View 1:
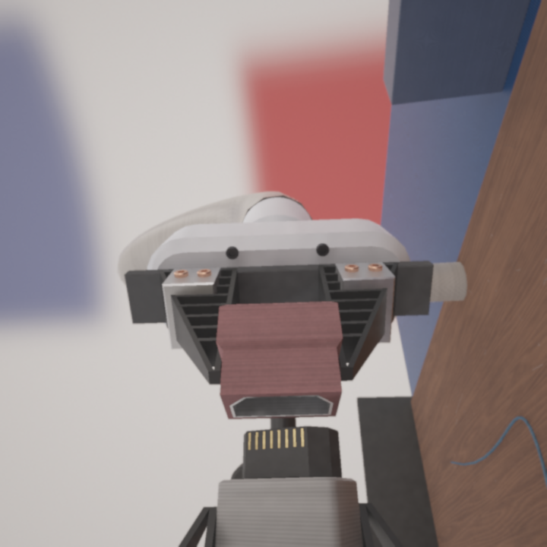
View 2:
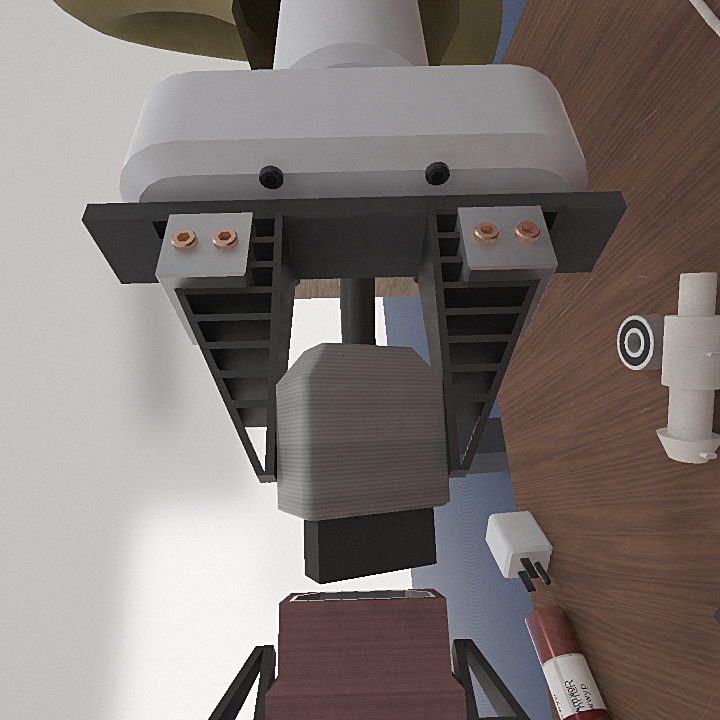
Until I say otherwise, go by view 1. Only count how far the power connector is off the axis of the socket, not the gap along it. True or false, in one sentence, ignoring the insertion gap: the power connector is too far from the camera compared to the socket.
True, it is too far from the camera.
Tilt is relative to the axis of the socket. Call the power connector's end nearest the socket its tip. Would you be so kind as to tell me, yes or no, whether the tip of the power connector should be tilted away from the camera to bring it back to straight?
Yes
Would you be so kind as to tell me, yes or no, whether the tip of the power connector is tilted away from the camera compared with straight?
No
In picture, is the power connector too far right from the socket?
Yes
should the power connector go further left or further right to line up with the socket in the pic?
further left
